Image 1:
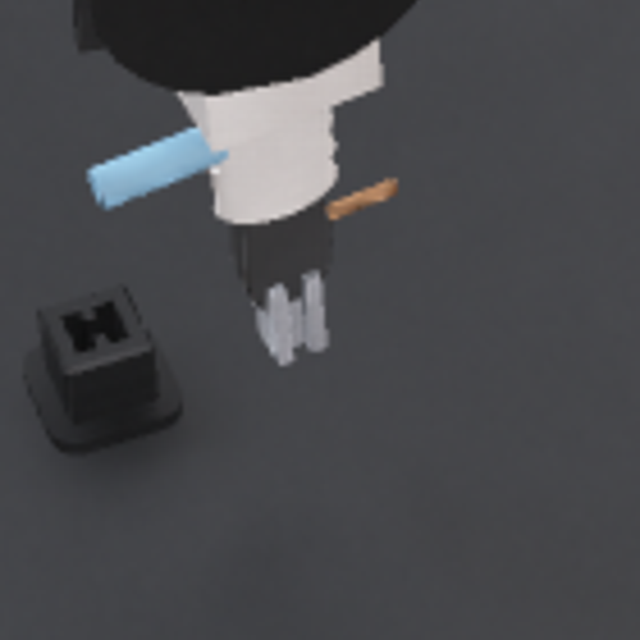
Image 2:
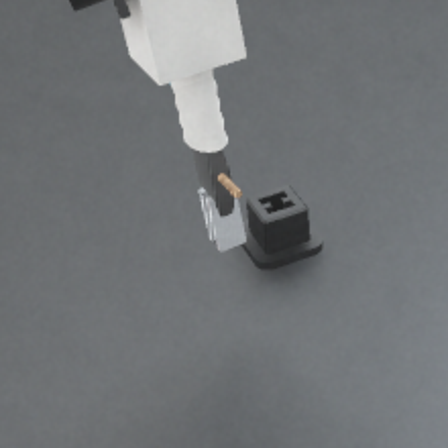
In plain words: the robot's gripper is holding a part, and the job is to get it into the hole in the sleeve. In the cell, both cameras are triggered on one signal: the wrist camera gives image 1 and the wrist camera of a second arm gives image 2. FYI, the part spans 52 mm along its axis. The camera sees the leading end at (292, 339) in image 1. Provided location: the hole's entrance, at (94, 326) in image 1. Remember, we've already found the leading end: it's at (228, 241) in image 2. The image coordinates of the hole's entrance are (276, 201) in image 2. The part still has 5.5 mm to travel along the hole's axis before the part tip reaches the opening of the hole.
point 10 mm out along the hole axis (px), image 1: (83, 237)
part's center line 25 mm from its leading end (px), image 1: (266, 110)
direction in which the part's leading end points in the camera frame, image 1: [0.10, 0.47, 0.88]
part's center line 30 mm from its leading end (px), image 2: (186, 53)
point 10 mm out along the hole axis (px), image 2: (271, 150)
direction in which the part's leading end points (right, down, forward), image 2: [0.12, 0.88, 0.47]
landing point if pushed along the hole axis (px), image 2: (232, 270)
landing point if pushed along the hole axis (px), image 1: (293, 387)

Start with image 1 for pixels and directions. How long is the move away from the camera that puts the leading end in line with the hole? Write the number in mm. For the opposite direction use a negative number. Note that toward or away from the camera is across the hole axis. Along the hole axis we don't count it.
8.3

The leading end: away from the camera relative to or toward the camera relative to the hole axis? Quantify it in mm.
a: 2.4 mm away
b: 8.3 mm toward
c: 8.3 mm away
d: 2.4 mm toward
b

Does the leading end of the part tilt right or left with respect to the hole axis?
right

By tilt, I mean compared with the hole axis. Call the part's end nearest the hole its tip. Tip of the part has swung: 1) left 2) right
2

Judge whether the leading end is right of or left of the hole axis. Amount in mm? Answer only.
right, 16.0 mm

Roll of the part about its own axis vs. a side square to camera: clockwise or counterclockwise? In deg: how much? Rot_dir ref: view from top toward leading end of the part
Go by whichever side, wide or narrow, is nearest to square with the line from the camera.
Can't tell exactly from this view: somewhere between 7° counterclockwise and 37° counterclockwise. A closer look or another angle would help.

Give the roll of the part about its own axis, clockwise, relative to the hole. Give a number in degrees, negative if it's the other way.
-3

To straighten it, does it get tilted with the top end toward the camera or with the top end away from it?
Top away

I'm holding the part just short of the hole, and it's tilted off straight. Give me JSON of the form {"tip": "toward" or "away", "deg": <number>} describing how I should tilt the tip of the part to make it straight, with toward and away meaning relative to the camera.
{"tip": "toward", "deg": 4}

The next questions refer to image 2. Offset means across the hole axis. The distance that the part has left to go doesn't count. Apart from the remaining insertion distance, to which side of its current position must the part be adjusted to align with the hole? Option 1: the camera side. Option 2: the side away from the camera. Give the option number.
2
